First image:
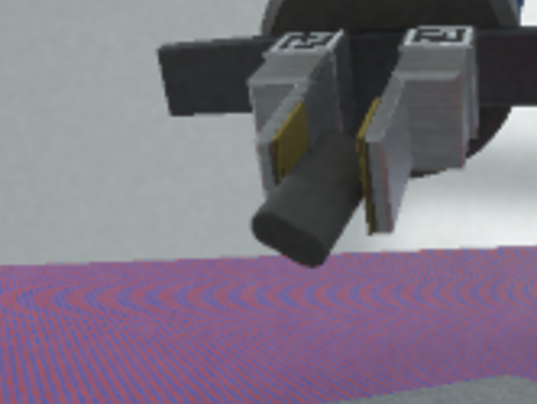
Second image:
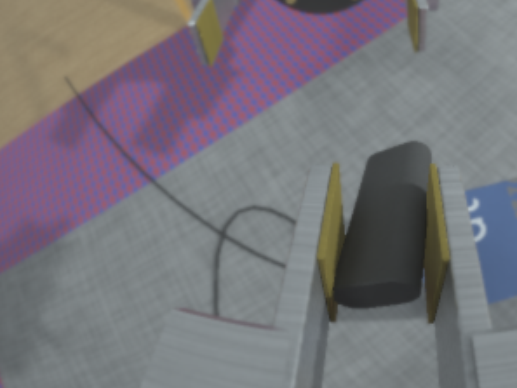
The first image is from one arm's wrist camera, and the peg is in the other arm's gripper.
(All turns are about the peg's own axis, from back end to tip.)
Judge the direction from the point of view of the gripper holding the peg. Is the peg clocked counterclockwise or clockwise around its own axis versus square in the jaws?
counterclockwise

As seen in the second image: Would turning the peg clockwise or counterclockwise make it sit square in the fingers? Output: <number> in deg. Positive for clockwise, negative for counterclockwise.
29

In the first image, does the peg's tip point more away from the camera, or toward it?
toward

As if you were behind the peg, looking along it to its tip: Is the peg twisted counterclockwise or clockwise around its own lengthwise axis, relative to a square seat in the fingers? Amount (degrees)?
counterclockwise, 29 degrees

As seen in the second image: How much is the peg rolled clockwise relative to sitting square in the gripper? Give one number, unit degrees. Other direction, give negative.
-29
